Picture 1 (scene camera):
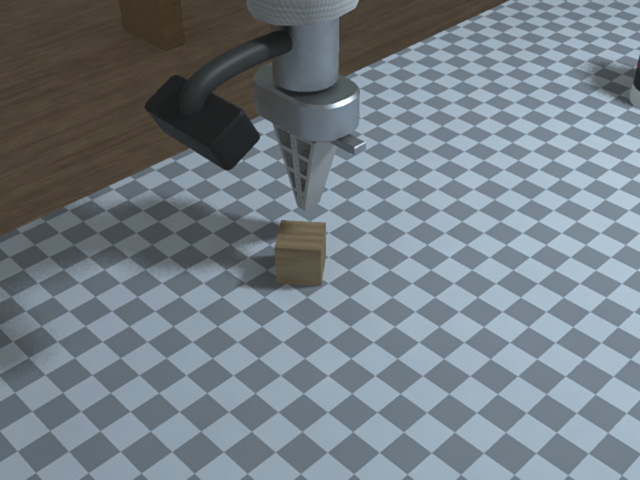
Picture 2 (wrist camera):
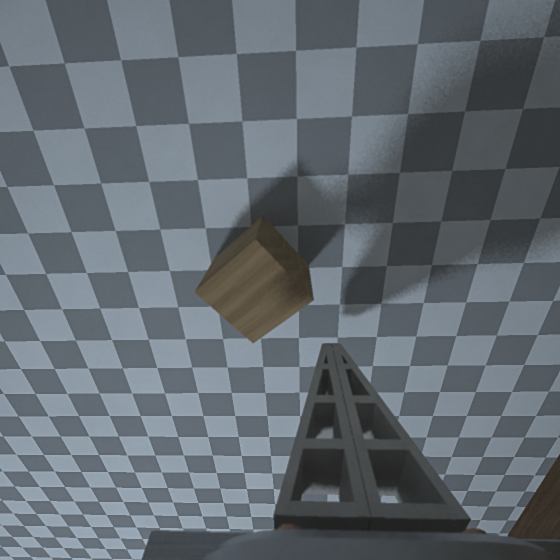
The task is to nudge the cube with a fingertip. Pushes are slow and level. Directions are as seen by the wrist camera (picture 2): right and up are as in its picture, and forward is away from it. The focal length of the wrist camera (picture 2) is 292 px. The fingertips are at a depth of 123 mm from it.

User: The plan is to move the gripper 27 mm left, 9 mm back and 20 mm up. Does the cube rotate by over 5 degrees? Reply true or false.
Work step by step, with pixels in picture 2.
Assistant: The push goes from (330, 356) to (266, 311).
In picture 2, it goes mostly left.
The center of mass is at (258, 277). Projected to the push's height, it's at (256, 286).
The push's line passes below the center of mass.
Pushing left, below the center of mass, turns it clockwise.
Answer: true

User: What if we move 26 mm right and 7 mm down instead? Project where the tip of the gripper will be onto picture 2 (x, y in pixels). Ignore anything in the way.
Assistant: (391, 373)
